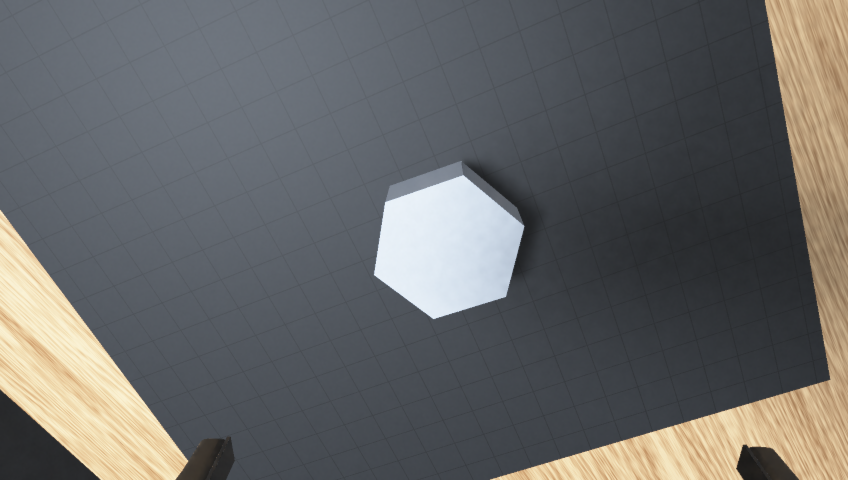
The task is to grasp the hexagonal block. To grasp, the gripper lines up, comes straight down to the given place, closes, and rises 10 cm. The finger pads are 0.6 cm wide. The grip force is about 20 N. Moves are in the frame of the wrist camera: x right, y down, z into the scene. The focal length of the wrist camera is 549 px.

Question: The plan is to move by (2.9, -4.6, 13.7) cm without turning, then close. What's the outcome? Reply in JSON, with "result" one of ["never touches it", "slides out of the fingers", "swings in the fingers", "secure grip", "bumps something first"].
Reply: {"result": "bumps something first"}

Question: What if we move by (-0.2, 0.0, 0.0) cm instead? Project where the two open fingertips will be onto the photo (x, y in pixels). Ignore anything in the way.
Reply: (224, 448) and (730, 456)

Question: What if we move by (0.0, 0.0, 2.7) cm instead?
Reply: (269, 408) and (678, 414)
